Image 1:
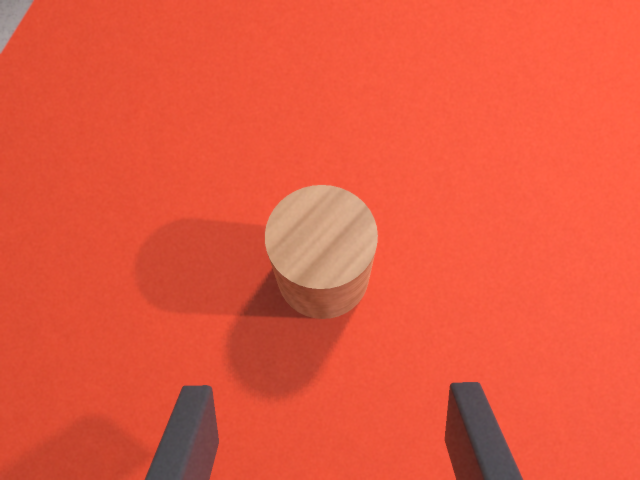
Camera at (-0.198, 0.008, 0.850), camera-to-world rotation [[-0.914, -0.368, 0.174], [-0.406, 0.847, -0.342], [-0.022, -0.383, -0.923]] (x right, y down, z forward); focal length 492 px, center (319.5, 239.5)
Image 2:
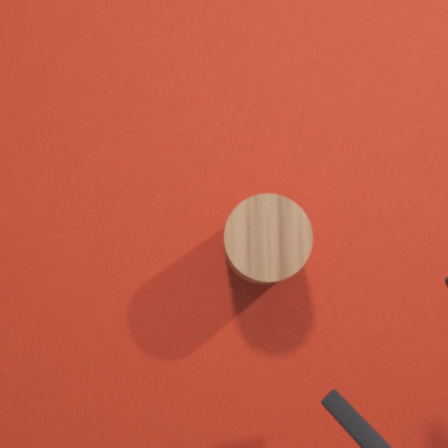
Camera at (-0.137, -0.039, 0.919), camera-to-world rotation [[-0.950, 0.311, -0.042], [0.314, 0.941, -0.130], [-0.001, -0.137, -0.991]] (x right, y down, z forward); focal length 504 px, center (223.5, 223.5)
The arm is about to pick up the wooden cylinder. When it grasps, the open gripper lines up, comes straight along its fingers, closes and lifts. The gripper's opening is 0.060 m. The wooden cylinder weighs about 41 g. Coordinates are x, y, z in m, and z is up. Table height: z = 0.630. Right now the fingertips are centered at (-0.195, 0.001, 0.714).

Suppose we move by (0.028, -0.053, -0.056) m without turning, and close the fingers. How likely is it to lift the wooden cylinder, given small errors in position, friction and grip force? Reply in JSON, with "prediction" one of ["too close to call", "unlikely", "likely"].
{"prediction": "likely"}

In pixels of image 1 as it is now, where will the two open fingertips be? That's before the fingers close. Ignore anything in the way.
(247, 267) and (393, 265)

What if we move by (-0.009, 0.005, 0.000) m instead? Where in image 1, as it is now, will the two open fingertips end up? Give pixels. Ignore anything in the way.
(239, 448) and (475, 446)
